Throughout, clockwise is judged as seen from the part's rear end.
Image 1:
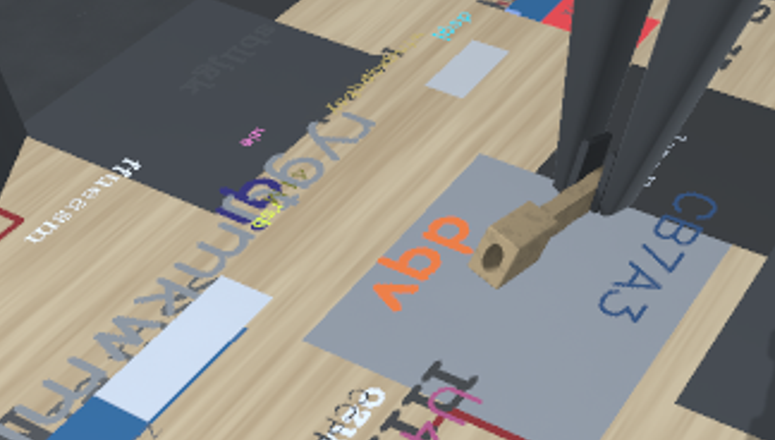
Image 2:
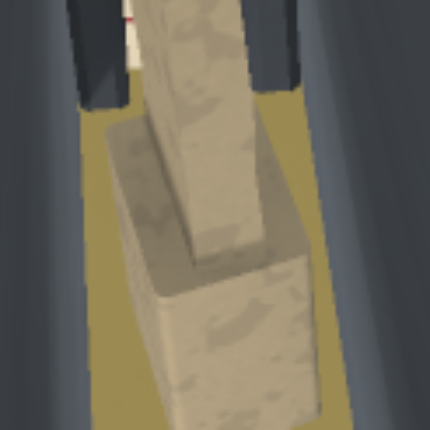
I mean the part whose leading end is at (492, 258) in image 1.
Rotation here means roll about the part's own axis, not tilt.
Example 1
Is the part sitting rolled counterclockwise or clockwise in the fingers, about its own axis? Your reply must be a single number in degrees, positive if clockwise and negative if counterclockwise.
-12
